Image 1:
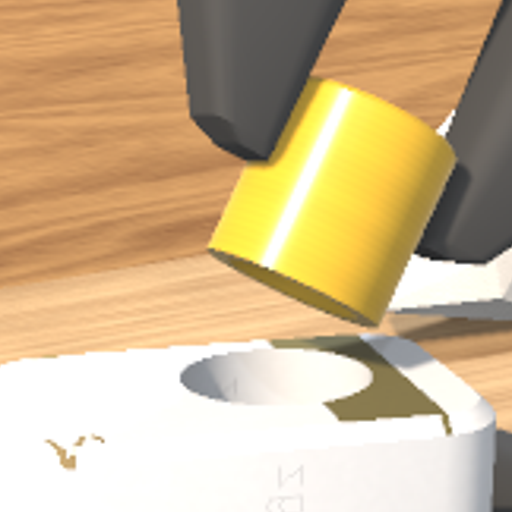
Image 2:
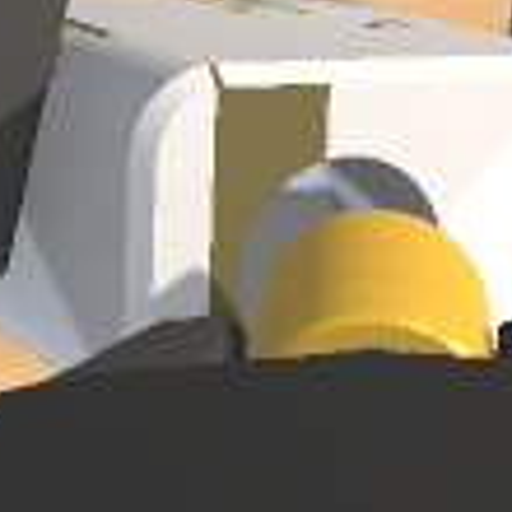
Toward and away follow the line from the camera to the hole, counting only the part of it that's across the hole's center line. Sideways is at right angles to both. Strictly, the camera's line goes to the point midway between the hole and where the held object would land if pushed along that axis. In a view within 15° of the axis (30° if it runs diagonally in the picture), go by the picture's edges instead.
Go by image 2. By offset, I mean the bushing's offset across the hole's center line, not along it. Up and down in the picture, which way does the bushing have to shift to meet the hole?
Up
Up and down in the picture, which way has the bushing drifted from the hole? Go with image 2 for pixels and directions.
Down
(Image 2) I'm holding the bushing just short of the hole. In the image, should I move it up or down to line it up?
up
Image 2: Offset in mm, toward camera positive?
1 mm
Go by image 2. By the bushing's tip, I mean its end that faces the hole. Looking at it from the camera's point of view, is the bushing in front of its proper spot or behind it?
front
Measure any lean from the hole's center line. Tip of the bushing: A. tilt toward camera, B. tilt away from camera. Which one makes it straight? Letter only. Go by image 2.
A
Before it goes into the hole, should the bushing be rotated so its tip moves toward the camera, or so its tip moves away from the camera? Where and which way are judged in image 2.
It should be rotated so its tip moves toward the camera.
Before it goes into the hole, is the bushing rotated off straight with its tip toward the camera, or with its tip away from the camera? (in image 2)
It's rotated with its tip away from the camera.
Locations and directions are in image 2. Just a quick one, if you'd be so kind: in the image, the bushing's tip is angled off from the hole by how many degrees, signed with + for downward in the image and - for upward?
-23.0°
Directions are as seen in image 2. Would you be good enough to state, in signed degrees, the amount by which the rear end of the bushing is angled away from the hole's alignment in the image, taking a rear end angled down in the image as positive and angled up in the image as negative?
+23.0°
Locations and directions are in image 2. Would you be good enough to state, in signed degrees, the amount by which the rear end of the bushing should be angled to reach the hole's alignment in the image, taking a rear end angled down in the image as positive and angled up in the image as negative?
-23.0°
